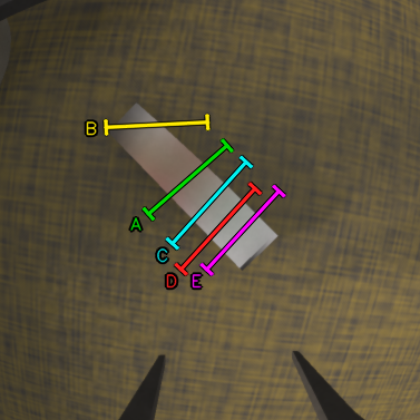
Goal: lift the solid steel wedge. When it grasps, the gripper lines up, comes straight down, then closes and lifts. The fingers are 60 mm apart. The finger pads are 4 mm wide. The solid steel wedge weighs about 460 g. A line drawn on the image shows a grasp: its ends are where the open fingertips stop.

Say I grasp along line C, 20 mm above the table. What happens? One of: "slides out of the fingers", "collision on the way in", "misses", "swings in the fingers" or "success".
success
